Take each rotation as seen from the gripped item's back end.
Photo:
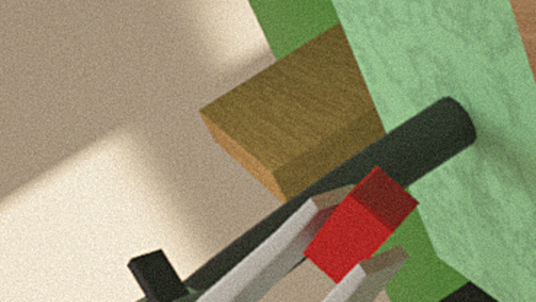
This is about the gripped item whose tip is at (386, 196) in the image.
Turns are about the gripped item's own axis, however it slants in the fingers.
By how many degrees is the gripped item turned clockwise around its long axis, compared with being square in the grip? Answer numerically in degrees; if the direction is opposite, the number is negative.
+17
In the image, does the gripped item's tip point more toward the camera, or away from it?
Toward
